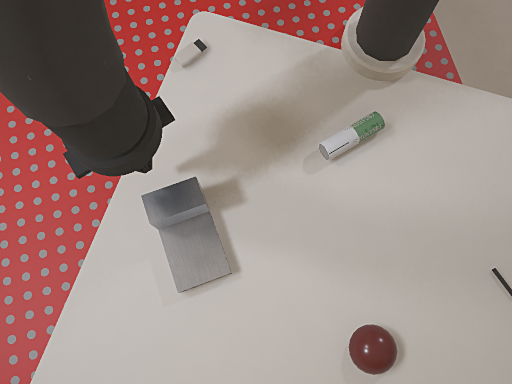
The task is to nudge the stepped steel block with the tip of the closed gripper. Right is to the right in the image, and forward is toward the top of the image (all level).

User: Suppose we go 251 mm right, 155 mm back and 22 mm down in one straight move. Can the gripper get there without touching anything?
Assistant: No
